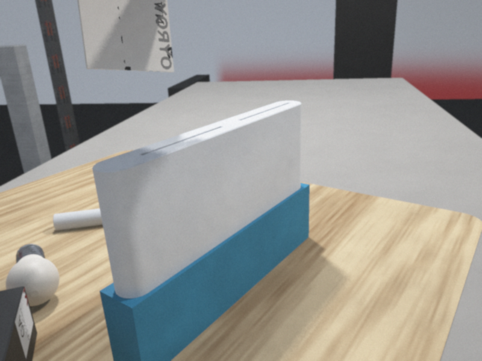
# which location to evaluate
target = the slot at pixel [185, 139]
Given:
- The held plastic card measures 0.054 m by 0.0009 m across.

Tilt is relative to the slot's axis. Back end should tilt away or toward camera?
toward
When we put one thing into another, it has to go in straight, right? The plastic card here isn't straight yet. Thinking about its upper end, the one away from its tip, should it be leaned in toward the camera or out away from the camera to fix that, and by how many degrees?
In toward the camera, 11 degrees.
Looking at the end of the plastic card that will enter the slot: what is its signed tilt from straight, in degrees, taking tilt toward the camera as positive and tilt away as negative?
11°
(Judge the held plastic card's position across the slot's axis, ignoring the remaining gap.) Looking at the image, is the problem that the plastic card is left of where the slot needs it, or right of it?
It's left of it.
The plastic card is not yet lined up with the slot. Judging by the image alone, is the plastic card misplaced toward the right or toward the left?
Toward the left
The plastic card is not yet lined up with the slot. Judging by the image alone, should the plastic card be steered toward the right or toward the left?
Toward the right
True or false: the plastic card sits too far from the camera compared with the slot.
True
